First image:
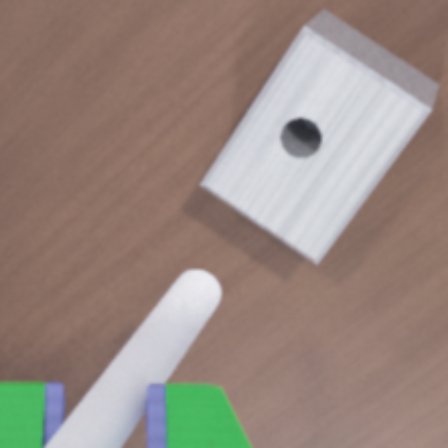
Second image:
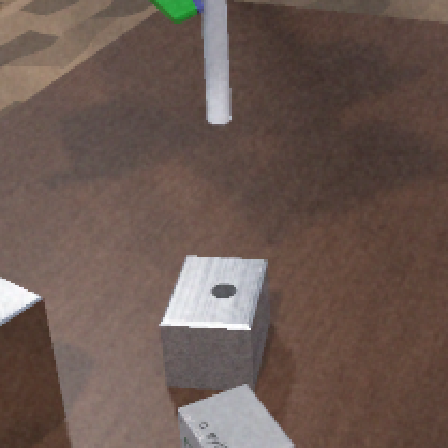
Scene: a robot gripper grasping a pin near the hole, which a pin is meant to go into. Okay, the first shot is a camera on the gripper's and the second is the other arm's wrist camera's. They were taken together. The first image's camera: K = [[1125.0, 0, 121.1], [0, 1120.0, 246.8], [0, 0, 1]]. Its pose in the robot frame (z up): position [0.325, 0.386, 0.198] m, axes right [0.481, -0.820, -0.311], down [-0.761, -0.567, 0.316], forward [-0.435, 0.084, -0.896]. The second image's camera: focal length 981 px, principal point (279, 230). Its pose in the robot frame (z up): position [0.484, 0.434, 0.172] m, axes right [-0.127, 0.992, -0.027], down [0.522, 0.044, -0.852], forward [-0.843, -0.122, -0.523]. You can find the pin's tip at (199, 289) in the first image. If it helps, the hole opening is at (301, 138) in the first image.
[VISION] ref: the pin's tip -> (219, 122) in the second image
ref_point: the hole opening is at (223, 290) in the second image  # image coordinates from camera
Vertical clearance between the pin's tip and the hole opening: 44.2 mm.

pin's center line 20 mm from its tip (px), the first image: (150, 357)
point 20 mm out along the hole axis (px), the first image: (277, 169)
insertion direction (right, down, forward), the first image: [0.31, -0.32, 0.90]
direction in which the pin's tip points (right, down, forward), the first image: [0.34, -0.36, 0.87]
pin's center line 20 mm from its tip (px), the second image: (215, 46)
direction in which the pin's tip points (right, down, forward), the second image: [0.01, 0.88, 0.48]
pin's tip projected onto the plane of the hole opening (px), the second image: (228, 266)
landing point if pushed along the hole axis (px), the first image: (266, 196)
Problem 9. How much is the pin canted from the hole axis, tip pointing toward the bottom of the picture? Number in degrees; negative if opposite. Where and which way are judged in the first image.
-3
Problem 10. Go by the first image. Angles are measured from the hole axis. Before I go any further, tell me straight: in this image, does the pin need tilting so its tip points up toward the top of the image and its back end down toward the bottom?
No
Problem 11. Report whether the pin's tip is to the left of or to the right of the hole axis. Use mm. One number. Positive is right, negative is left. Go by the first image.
-5.2
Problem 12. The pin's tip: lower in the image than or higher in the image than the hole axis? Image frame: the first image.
lower
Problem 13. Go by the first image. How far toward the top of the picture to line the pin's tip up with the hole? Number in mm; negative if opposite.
10.3
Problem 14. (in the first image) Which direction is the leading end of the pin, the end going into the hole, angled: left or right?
right
